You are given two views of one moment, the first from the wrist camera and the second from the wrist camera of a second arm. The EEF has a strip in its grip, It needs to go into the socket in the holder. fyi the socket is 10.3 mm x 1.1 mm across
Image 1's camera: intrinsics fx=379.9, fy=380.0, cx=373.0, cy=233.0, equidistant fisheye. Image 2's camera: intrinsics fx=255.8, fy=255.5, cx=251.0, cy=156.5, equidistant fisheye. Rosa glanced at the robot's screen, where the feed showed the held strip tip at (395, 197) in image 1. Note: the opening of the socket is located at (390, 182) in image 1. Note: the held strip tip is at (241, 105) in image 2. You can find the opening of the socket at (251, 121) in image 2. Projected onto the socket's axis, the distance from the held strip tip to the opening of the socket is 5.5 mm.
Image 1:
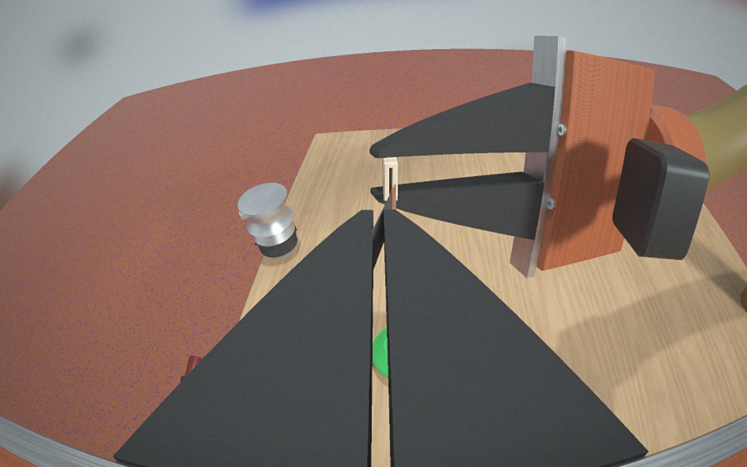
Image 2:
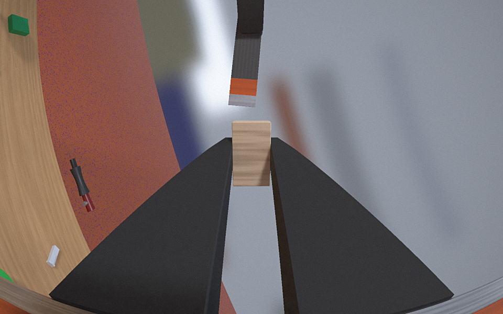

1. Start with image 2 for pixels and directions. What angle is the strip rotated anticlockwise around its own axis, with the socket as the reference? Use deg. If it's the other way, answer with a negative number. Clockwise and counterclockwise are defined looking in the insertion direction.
0.3
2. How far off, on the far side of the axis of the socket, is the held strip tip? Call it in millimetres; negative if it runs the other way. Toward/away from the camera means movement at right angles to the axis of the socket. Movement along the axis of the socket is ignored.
-1
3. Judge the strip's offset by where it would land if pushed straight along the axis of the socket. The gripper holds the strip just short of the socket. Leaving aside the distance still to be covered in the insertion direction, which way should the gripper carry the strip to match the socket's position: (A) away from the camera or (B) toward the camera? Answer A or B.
A
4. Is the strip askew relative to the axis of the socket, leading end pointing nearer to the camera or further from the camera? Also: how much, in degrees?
nearer, 9.7°
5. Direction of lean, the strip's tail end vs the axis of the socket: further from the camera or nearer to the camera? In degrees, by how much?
further, 9.7°
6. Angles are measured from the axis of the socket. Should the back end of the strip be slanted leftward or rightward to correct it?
It should be slanted leftward.
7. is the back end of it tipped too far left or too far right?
right
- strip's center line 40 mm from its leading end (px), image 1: (376, 243)
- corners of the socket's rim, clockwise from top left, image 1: (389, 168), (392, 168), (392, 196), (389, 196)
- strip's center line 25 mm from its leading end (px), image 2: (247, 41)
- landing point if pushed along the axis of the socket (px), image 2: (241, 121)
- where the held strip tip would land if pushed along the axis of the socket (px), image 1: (394, 191)
